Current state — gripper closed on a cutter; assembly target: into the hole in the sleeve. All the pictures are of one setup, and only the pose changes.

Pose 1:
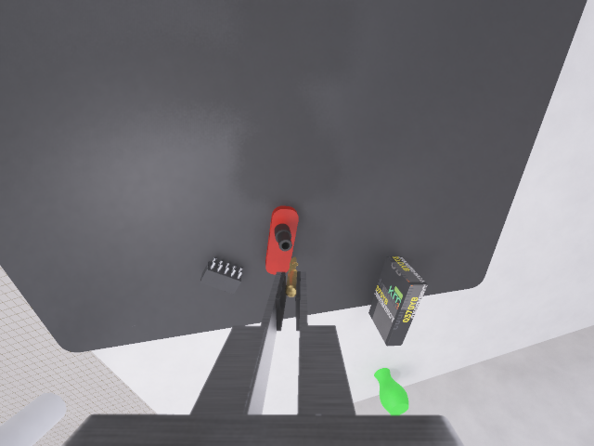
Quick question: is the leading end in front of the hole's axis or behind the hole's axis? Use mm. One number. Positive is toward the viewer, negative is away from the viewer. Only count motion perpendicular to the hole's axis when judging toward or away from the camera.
+1.0

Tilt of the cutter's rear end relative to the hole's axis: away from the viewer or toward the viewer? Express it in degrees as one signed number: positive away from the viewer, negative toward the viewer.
-19.6

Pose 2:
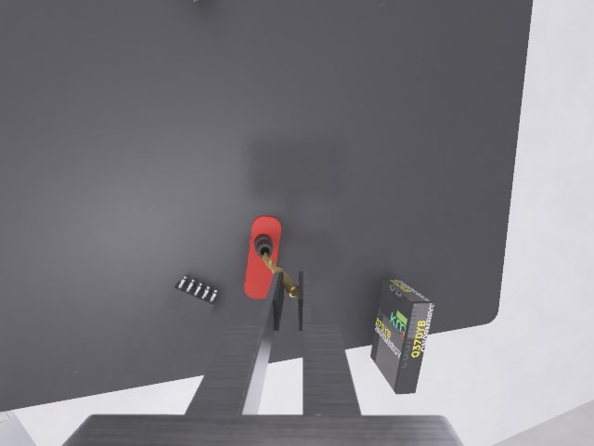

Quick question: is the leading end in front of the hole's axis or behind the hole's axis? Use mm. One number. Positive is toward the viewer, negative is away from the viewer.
-4.4

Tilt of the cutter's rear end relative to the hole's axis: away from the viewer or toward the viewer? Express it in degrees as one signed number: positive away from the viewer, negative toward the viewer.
+6.5

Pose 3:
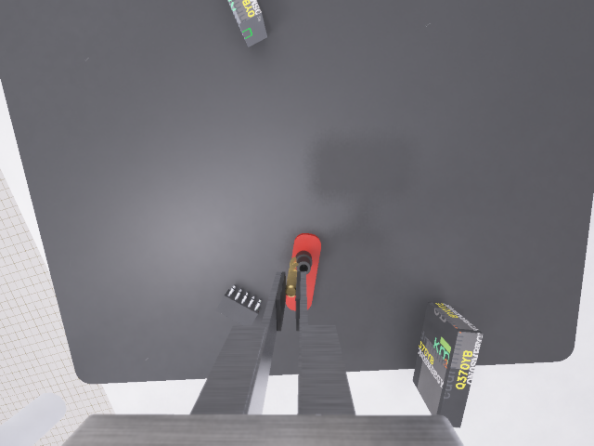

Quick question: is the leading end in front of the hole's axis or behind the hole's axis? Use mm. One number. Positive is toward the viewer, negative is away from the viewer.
+9.5

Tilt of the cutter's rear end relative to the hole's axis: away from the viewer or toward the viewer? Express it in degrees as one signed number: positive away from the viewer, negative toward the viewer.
0.0

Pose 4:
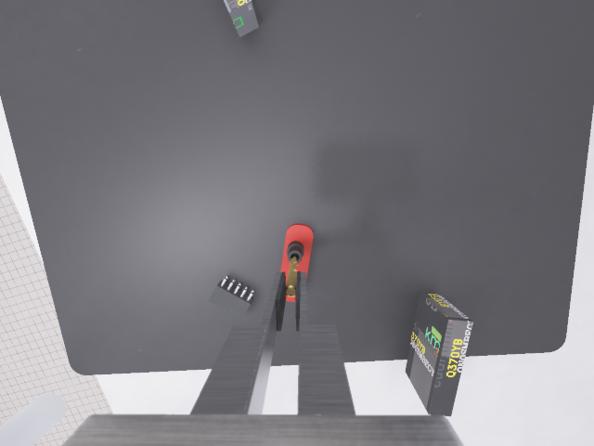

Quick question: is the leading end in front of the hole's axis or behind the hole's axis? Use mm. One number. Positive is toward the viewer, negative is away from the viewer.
0.0

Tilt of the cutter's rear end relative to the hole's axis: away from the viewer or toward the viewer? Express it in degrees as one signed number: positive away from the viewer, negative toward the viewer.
0.0
